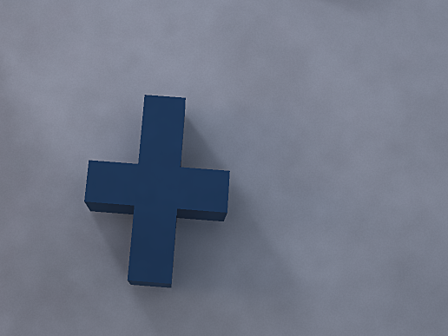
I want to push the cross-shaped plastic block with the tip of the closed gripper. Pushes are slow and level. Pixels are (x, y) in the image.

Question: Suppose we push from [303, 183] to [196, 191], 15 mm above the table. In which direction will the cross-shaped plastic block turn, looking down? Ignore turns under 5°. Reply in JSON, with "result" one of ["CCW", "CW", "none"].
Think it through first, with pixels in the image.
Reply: In the image, it goes mostly left.
The center of mass is at [158, 191].
The push's line passes through the center of mass.
Pushing left, through the center of mass, slides it with almost no turn.
Answer: {"result": "none"}
